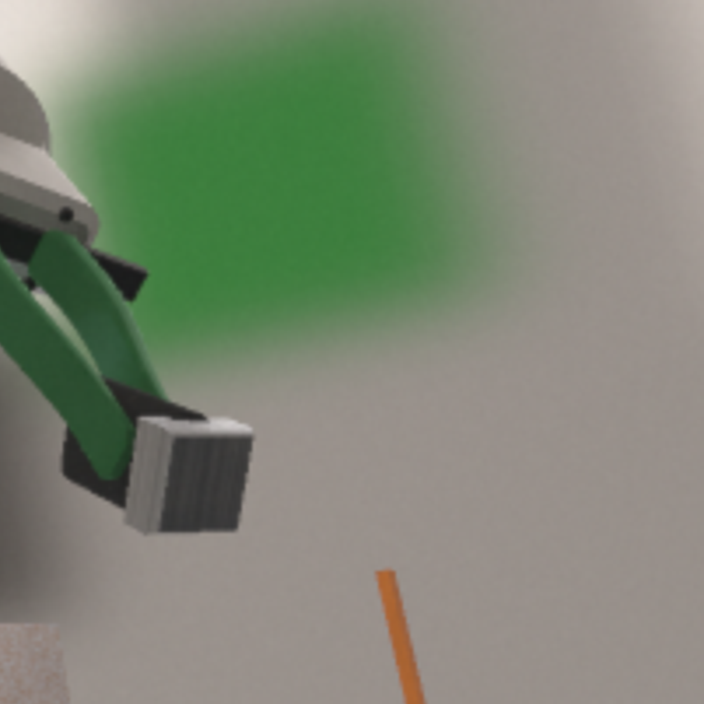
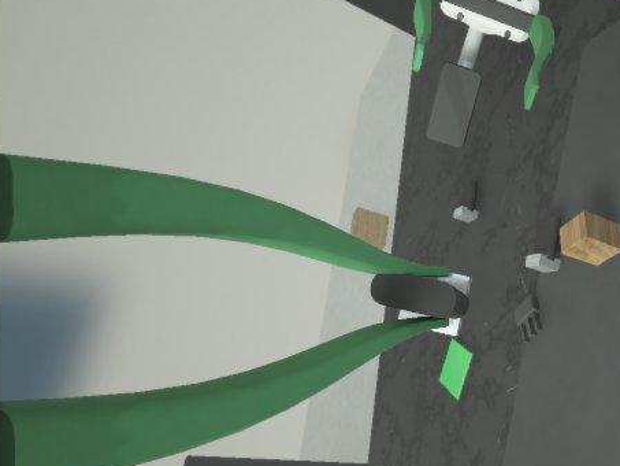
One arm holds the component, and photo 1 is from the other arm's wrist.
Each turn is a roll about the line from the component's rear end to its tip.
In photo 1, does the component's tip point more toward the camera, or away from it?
toward
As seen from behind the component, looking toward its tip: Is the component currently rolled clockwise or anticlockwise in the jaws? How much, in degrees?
clockwise, 13°
